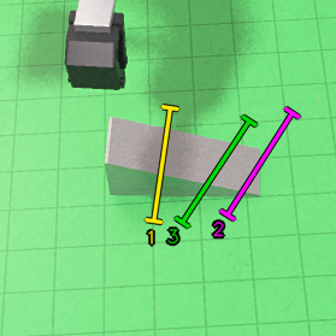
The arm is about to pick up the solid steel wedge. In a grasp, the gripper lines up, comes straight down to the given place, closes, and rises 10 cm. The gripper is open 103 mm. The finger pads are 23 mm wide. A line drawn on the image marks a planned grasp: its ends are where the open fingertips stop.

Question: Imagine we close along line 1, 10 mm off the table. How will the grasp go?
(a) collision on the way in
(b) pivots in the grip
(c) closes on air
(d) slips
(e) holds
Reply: e
